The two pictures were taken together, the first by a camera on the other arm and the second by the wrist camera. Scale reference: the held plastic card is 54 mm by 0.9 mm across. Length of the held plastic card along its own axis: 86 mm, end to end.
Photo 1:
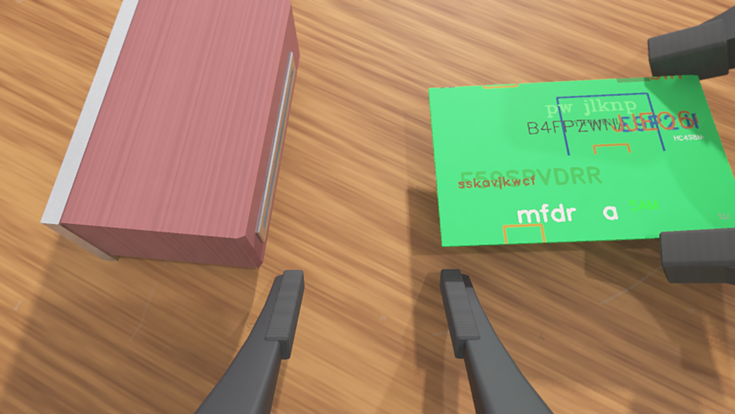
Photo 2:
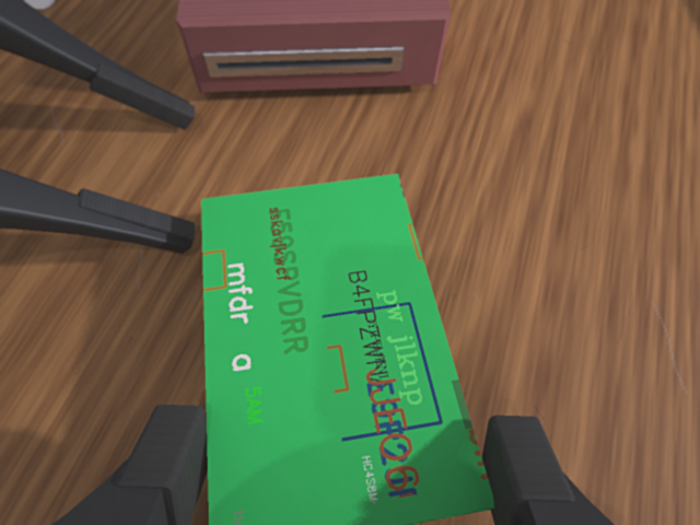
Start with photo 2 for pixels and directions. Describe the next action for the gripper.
Tilt the held plastic card's rear end 6 degrees left and 4 degrees farther from the camera, pivoting on its tip. Move the held plastic card 0.0017 m right and 0.0009 m closer to the camera. Then slide it straight in.
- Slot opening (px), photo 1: [279, 142]
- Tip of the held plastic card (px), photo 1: [434, 162]
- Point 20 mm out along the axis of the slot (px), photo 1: [344, 148]
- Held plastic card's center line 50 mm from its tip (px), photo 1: [600, 154]
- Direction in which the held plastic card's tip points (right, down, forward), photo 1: [-1.00, 0.04, 0.04]
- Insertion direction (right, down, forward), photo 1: [-1.00, -0.09, 0.02]
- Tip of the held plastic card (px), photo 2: [301, 186]
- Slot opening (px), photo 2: [304, 63]
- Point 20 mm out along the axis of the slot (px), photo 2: [305, 109]
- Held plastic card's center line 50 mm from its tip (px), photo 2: [328, 355]
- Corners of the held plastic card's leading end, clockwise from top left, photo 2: [206, 197], [392, 173], [392, 176], [207, 199]
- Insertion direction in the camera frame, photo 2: [-0.05, -0.88, 0.48]
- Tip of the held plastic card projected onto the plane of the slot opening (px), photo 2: [299, 65]
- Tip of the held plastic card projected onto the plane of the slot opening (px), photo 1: [279, 149]
